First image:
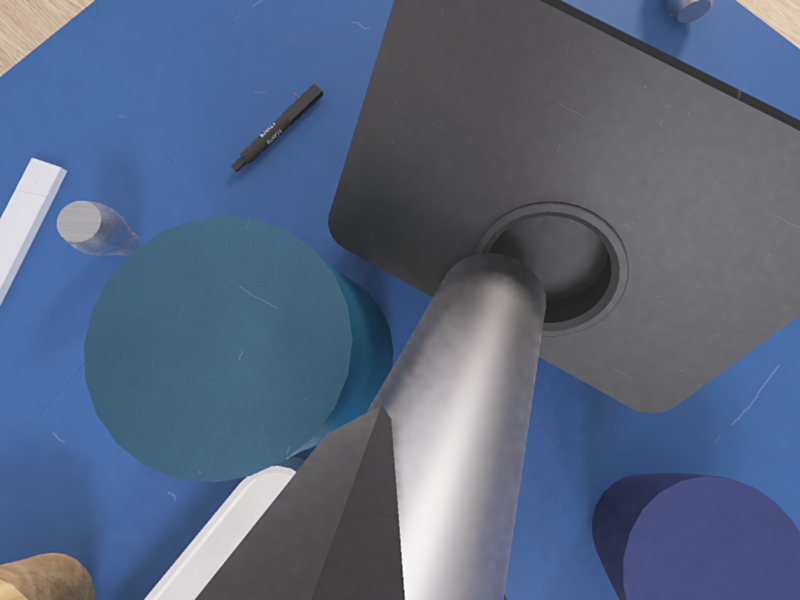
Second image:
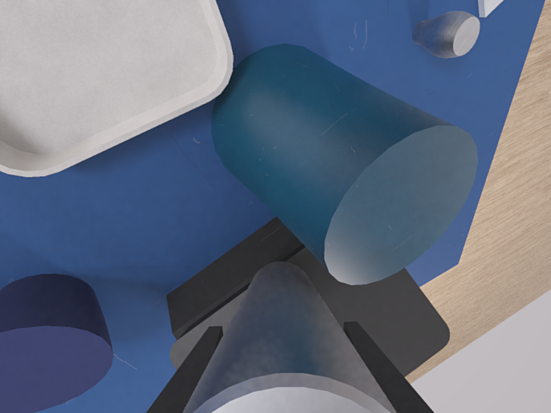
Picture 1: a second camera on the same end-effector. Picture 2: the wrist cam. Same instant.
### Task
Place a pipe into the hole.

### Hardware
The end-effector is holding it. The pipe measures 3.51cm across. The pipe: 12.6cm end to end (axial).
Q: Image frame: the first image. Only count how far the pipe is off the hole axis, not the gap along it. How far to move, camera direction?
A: 12.5 mm toward the camera.

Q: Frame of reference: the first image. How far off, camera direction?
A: 12.5 mm too far from the camera.

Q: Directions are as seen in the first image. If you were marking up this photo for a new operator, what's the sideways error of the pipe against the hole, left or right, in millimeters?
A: Left, 14.7 mm
